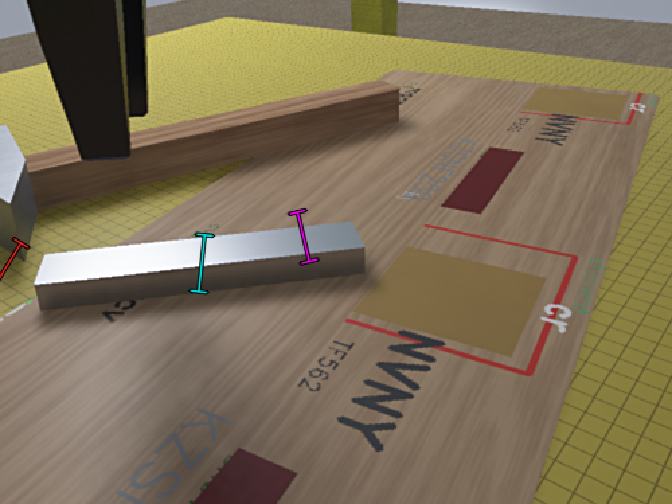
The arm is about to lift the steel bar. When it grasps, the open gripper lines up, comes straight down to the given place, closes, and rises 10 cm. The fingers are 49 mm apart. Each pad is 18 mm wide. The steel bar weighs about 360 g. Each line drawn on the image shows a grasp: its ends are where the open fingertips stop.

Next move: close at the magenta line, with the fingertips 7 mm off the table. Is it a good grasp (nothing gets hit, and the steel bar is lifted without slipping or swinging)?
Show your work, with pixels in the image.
Open fingertips: [297, 212] and [309, 261]
Way in: a finger hits the steel bar at [325, 247].
Answer: No.
